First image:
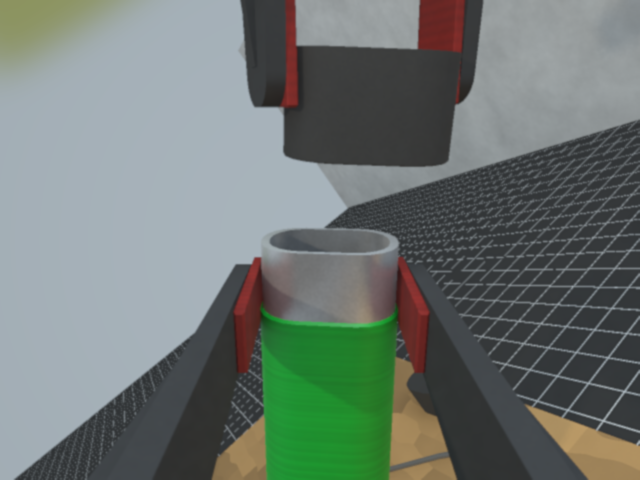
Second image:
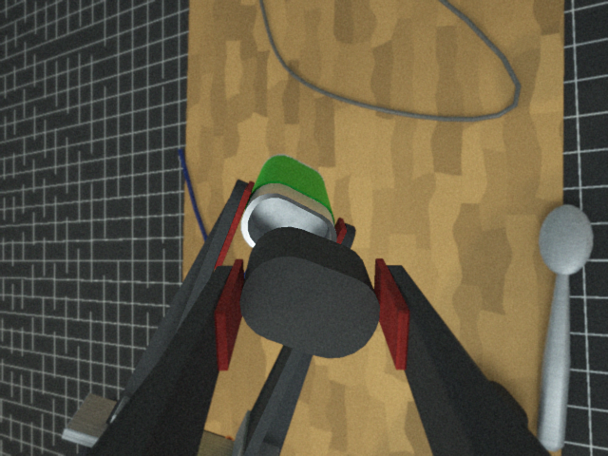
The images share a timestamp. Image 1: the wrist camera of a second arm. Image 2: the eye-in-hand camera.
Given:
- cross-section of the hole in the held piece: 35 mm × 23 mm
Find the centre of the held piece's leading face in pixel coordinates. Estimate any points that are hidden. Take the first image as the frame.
(364, 155)

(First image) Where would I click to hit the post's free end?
(329, 240)

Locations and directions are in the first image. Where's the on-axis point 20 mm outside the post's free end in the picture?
(330, 160)

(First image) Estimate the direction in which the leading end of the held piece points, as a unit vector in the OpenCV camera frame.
[-0.04, 0.94, 0.33]

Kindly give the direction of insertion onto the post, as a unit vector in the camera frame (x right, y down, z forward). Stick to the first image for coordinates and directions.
[0.00, 0.96, 0.29]

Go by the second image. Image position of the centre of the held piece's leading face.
(307, 272)

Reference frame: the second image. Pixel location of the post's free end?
(289, 232)

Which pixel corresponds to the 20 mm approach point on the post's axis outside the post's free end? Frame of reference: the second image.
(288, 252)

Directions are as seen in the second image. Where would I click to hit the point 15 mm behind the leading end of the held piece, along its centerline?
(309, 295)

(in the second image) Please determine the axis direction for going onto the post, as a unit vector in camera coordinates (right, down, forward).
[-0.01, -0.29, 0.96]

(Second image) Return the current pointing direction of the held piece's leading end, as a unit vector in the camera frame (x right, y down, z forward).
[-0.03, -0.34, 0.94]

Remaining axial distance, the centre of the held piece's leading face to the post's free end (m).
0.021 m

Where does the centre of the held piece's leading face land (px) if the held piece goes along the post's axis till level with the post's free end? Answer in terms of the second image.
(306, 249)

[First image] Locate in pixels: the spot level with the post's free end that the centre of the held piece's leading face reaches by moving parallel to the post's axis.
(362, 244)

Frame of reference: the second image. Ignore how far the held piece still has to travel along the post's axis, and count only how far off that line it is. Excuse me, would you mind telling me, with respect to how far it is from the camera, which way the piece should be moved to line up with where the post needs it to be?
Nearer the camera

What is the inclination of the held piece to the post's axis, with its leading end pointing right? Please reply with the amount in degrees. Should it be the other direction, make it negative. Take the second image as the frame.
-1

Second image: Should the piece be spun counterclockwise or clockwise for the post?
Clockwise

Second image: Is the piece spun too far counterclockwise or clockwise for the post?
Counterclockwise

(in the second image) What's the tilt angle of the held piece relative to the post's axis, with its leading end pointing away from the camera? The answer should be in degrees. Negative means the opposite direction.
-3

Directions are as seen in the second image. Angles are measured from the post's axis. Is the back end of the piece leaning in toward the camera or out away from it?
away

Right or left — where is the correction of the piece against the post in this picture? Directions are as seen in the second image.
Left

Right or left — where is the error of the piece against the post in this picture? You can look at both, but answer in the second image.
Right

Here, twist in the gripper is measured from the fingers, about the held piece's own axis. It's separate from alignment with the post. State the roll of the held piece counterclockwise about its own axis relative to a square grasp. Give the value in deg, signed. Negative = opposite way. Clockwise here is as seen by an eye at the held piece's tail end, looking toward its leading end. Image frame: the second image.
-23

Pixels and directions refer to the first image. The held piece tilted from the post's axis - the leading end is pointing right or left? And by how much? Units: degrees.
2° left

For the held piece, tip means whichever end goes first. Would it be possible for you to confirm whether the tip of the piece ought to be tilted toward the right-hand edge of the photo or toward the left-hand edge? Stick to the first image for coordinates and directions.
It ought to be tilted toward the right-hand edge.

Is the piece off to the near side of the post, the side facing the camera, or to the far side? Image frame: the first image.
near

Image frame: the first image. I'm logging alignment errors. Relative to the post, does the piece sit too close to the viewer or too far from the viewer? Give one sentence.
It sits too close to the viewer.
